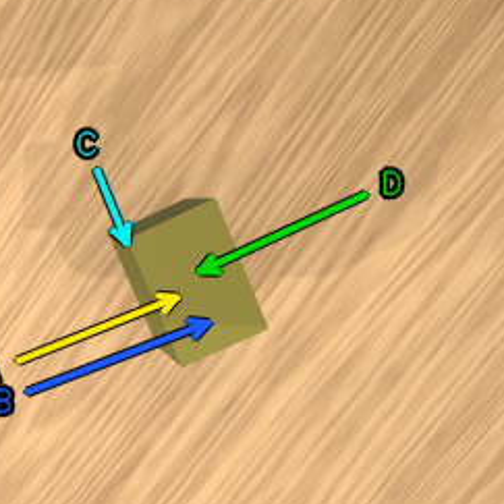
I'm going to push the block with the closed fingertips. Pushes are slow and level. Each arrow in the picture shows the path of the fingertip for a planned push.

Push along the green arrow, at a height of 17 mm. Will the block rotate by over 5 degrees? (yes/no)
no
